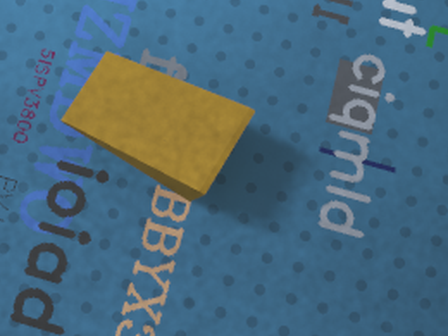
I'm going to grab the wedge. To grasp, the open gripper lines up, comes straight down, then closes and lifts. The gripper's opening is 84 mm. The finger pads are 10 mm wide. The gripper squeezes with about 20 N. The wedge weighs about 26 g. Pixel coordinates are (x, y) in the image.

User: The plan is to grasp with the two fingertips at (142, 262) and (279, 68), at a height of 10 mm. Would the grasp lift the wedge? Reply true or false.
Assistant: true
